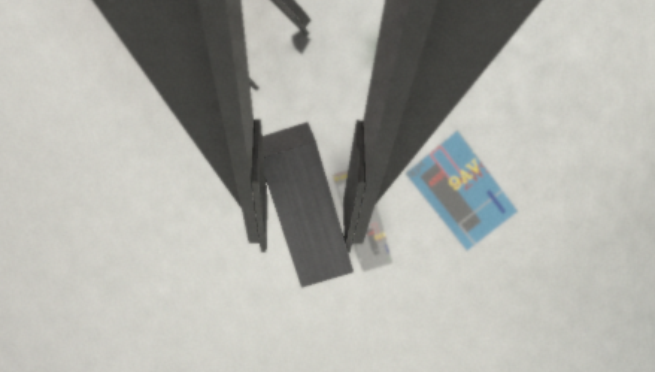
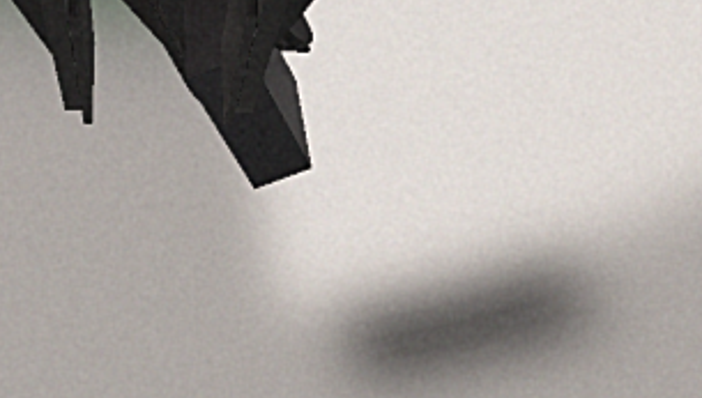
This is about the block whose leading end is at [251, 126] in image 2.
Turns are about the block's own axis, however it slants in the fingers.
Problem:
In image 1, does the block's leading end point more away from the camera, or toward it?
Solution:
Away

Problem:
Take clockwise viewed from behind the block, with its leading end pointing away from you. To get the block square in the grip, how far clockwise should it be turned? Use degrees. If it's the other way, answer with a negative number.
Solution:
+17
